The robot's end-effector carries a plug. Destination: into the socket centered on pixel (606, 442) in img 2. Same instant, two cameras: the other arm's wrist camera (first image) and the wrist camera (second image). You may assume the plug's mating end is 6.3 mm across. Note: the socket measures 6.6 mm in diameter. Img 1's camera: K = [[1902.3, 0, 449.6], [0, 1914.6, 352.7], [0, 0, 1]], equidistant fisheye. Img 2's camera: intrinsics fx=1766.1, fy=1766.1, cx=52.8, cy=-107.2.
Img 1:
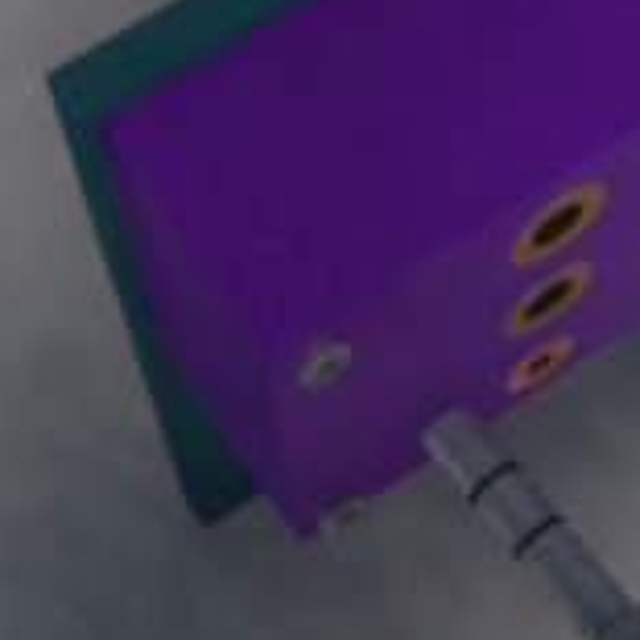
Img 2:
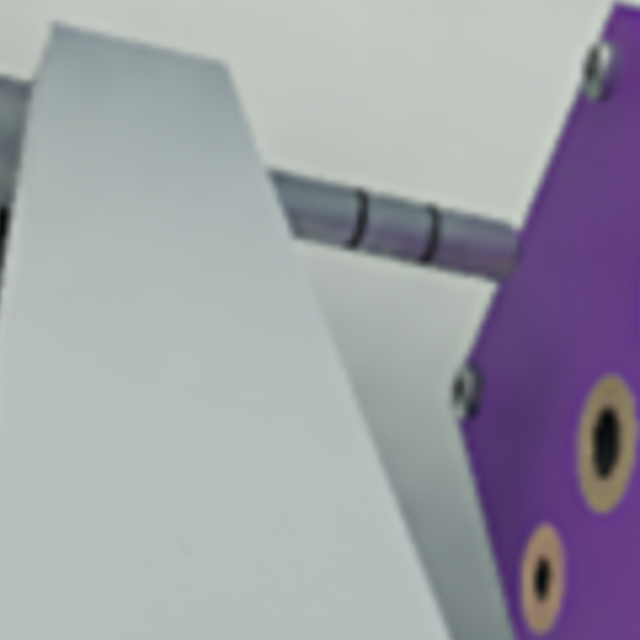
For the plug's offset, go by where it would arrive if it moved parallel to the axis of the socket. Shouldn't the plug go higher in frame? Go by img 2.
No
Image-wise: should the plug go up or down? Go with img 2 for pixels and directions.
Down
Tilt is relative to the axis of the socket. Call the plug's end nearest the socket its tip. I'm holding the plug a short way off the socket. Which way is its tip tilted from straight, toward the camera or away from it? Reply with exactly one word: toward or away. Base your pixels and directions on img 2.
away
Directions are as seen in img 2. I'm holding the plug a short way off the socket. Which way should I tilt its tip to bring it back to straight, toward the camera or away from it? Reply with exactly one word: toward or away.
toward
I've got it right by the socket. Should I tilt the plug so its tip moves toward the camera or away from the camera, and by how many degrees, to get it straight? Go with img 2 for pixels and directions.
Tip toward the camera, 3°
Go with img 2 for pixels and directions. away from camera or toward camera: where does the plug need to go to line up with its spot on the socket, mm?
toward camera, 12.4 mm
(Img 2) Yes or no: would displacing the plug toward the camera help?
Yes
